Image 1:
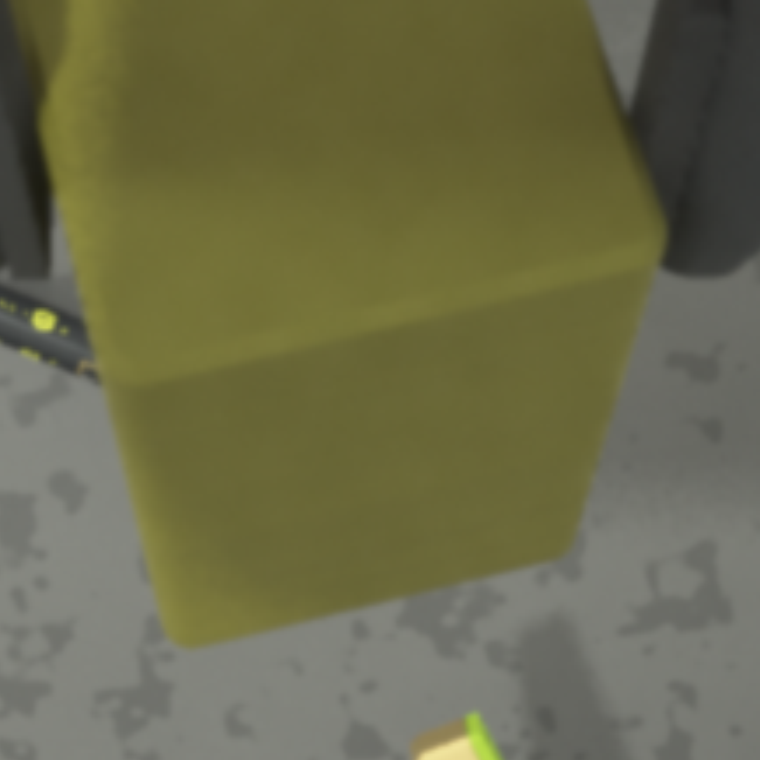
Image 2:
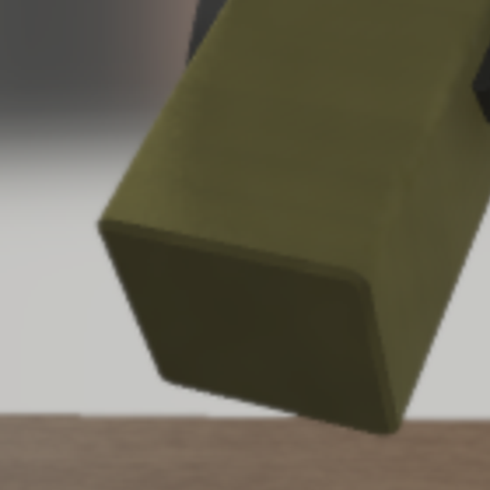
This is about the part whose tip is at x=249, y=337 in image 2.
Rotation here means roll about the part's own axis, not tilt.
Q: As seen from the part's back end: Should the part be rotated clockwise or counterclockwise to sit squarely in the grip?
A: Clockwise
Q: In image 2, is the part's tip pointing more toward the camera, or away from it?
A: Toward
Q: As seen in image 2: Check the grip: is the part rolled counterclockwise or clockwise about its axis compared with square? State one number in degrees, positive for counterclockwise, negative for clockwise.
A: -15
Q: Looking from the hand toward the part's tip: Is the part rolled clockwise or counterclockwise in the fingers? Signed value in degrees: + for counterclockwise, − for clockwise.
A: 15
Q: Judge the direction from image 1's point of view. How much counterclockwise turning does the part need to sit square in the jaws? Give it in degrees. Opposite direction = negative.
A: -15
